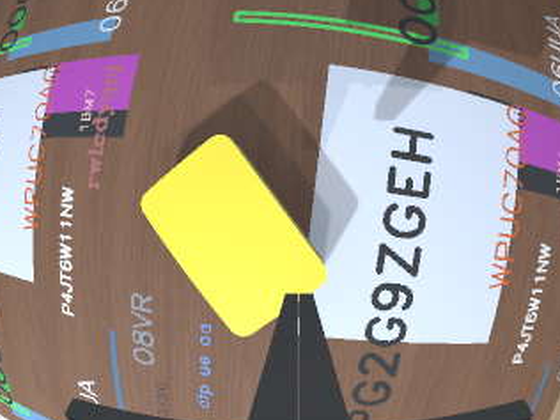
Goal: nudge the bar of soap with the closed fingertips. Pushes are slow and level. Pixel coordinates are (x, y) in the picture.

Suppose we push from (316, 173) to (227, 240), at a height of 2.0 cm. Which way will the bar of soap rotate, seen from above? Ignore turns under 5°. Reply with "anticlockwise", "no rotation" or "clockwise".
no rotation
